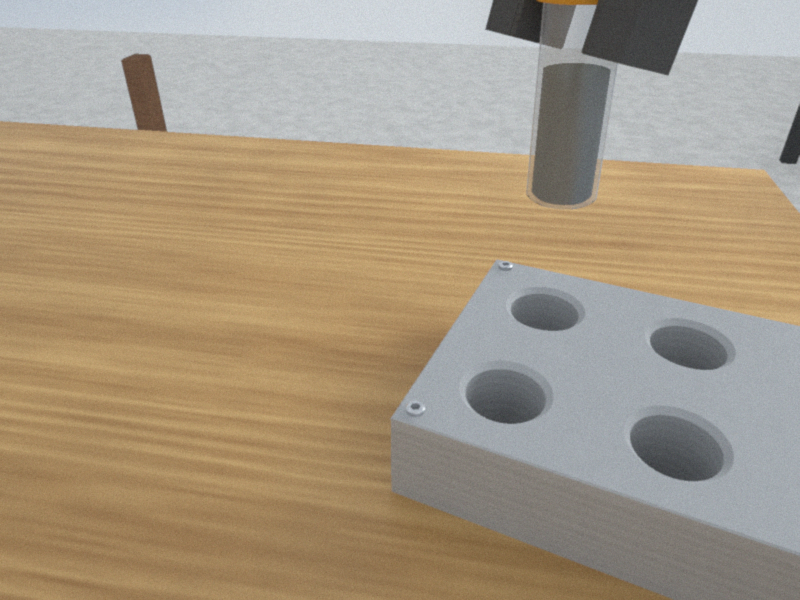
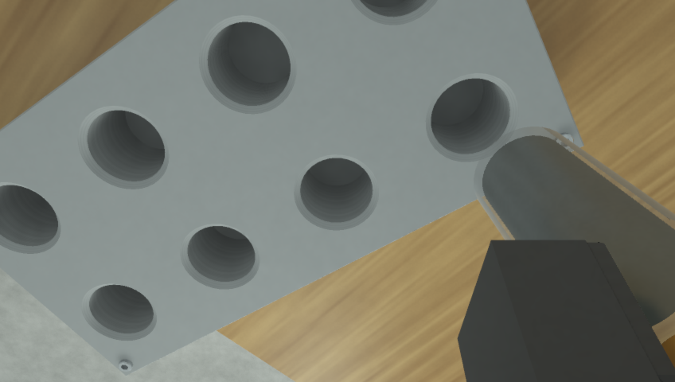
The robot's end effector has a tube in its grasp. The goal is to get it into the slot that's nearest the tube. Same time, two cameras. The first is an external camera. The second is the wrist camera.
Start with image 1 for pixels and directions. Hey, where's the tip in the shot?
[560, 196]
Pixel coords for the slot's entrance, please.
[545, 307]
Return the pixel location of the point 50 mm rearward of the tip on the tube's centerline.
[581, 31]
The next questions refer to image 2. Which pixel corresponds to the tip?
[522, 173]
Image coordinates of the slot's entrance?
[471, 119]
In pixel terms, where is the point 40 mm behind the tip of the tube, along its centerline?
[633, 287]
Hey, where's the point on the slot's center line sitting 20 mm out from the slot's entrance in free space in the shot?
[491, 142]
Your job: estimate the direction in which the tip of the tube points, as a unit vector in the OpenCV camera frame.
[-0.03, -0.44, 0.90]
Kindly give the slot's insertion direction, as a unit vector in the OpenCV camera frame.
[0.00, -0.45, 0.89]
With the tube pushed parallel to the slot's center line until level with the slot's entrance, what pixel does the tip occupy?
[469, 112]
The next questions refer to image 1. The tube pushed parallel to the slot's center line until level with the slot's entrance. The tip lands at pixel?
[542, 310]
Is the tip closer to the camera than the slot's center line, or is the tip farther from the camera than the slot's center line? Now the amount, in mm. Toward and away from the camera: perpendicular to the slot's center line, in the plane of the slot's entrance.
closer, 2 mm
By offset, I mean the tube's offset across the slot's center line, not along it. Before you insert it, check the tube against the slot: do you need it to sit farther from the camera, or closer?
Farther
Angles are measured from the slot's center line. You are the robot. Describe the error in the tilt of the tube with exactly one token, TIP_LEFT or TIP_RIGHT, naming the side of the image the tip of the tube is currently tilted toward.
TIP_RIGHT
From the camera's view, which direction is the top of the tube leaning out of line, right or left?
Left
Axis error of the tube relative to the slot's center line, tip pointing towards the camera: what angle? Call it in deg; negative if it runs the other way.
1
